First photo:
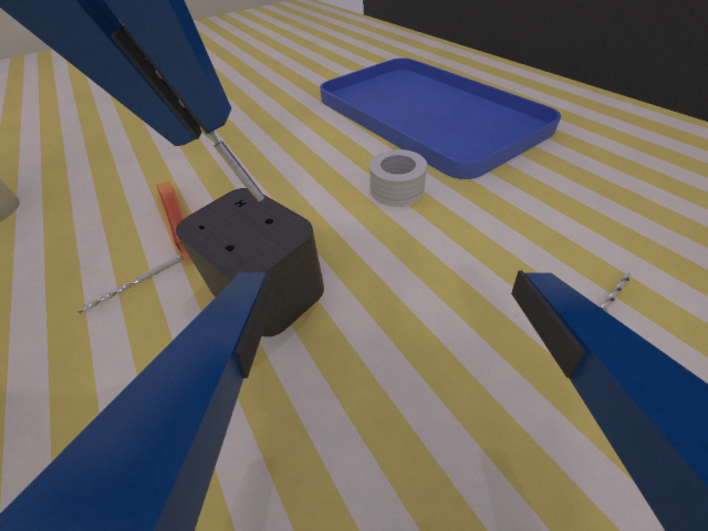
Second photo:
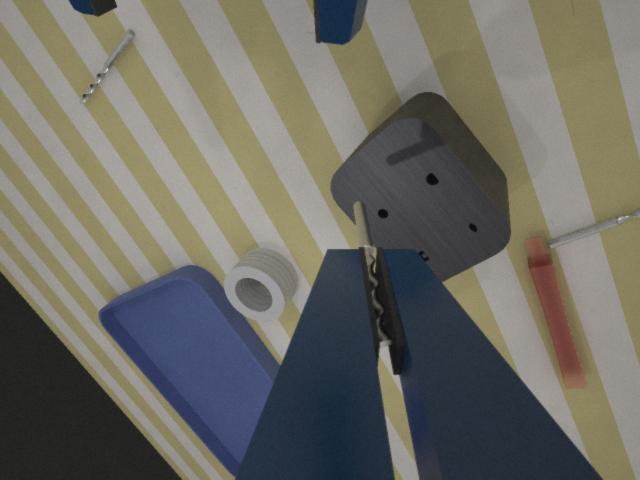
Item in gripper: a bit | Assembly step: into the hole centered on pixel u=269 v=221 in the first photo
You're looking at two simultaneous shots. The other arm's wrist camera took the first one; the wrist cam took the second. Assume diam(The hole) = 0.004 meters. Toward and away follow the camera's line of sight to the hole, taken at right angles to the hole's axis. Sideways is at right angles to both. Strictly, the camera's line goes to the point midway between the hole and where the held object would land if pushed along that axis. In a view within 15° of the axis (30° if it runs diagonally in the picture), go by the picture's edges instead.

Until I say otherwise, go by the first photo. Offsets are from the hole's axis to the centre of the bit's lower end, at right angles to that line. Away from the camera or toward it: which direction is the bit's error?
Toward the camera.
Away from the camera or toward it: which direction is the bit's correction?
Away from the camera.
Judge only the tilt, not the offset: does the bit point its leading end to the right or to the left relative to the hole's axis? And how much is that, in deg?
19 deg right
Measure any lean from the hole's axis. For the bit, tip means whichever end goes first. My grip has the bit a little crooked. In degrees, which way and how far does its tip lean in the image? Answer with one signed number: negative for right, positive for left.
-19°
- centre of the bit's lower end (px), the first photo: (261, 199)
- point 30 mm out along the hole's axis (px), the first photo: (251, 164)
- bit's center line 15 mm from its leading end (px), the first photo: (237, 168)
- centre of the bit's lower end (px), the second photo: (359, 206)
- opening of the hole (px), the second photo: (382, 213)
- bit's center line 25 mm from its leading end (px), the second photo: (366, 249)
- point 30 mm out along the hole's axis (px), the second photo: (362, 255)
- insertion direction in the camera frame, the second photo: [0.34, -0.49, 0.81]
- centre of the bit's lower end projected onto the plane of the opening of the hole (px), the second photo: (375, 179)
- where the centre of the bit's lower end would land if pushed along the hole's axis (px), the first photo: (274, 239)
